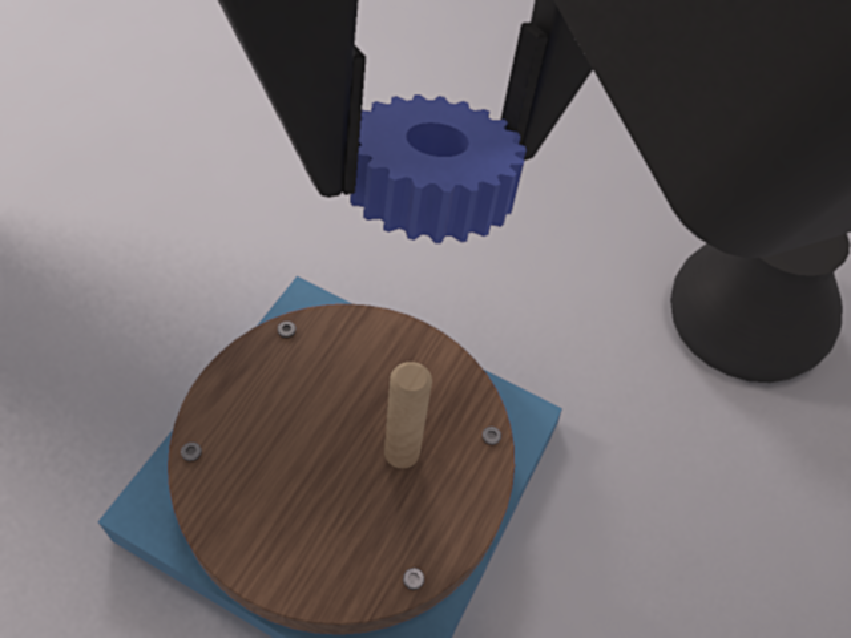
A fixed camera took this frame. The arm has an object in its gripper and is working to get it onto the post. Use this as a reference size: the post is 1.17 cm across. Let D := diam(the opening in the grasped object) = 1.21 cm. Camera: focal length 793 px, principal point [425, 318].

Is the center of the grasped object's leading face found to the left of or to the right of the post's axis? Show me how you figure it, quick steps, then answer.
Leading end at [429, 190], post at [411, 377]
Gap along the axis ≈ 74.4 mm
Pushed straight on, it lands at [407, 373]
Its miss has a component of 4.0 px to the left
Scale that way ≈ 3.62 px/mm
Offset = 4.0 / 3.62 = 1.1 mm
So: left
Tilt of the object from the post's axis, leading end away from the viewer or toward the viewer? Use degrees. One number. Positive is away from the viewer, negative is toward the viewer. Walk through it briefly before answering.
If it were straight, the object would be seen about 43° from end-on
It's seen about 56° from end-on
Its back end leans 56 - 43 = 13° away from the viewer, so its leading end points toward the viewer
So: -13
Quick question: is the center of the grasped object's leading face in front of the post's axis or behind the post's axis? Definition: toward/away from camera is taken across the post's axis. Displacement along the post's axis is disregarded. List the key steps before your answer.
Leading end at [429, 190], post at [411, 377]
Gap along the axis ≈ 74.4 mm
Pushed straight on, it lands at [407, 373]
Its miss has a component of 3.3 px away from the viewer
Scale that way ≈ 3.16 px/mm
Offset = 3.3 / 3.16 = 1.0 mm
So: behind
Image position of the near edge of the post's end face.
[409, 390]
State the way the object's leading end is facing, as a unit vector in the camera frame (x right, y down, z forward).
[-0.13, 0.71, 0.69]
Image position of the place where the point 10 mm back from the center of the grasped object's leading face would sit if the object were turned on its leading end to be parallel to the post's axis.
[433, 153]
